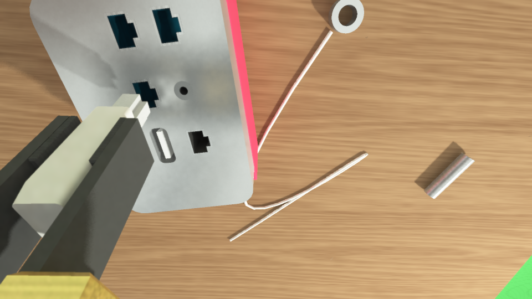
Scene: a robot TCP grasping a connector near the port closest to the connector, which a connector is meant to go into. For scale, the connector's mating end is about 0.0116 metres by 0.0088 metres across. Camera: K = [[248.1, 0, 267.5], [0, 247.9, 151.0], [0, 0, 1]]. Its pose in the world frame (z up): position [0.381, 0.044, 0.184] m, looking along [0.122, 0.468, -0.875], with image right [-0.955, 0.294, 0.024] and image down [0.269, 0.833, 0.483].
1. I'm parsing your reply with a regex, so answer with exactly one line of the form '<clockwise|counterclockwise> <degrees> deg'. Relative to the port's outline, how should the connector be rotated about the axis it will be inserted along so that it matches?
counterclockwise 9 deg

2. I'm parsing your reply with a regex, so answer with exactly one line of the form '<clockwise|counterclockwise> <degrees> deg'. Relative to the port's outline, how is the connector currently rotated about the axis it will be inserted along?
clockwise 9 deg

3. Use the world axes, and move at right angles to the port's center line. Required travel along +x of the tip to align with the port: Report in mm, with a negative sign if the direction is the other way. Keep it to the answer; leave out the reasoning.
-0.8

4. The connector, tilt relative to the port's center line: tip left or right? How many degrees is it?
left, 2°

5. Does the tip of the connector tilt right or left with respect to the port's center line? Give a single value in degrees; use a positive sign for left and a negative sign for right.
2

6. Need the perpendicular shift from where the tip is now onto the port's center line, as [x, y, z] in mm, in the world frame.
[-0.8, -1.7, 0.0]

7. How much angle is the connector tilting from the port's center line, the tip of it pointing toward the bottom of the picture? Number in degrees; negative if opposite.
-11

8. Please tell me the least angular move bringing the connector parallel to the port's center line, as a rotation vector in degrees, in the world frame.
[11, -2, 0]

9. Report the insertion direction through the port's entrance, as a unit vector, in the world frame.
[0.00, 0.00, -1.00]

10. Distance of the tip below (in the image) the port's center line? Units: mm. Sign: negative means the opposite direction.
1.8

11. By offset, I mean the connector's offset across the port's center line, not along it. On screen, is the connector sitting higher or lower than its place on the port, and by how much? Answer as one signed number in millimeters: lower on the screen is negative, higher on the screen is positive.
-1.8 mm

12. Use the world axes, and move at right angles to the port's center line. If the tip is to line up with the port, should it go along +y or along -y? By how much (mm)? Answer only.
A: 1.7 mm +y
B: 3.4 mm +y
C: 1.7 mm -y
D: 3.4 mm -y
C

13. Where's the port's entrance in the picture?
[144, 95]

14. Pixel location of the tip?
[135, 106]

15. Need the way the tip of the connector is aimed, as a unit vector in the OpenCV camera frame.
[-0.05, -0.64, 0.76]

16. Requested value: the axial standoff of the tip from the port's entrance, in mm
9.7 mm

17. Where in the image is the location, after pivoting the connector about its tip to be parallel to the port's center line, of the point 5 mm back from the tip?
[130, 110]

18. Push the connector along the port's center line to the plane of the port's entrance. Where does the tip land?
[145, 99]

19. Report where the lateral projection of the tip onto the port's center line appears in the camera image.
[135, 102]
